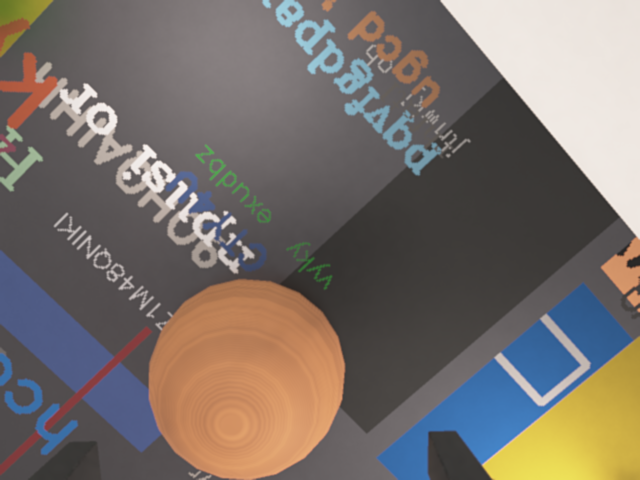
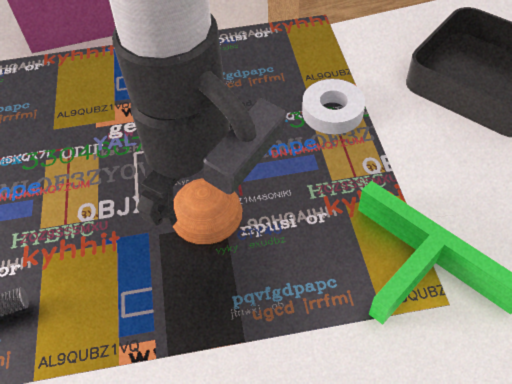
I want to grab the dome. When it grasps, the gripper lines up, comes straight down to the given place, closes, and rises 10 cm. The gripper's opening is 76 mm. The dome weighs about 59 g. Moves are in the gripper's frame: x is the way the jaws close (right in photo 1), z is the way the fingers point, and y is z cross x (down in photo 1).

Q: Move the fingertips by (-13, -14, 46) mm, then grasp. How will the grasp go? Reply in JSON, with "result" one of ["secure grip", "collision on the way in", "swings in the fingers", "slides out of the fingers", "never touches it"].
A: {"result": "slides out of the fingers"}

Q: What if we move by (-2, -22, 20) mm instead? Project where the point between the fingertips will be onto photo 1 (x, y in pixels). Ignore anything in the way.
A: (263, 334)

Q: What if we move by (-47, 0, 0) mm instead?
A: (60, 464)
